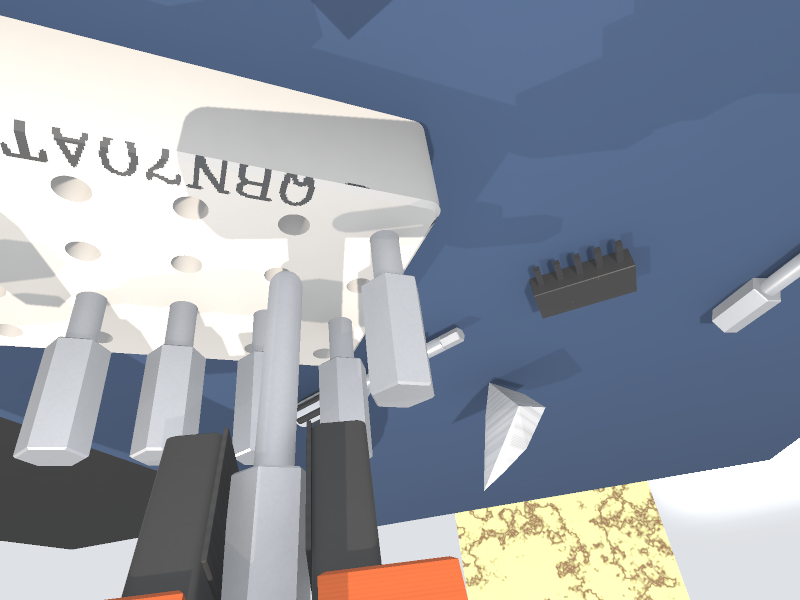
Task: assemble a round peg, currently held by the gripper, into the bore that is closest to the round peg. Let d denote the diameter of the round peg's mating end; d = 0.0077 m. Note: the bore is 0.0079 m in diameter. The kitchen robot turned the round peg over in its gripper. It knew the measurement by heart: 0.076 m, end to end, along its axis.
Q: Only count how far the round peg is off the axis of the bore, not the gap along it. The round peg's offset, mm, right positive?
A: -2 mm
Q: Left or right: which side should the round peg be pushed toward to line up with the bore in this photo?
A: right
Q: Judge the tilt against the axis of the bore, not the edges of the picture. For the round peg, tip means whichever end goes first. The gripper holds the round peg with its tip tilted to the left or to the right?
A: The tip is tilted to the right.
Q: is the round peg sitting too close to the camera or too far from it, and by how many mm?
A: too far from the camera, 2 mm
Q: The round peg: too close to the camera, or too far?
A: Too far
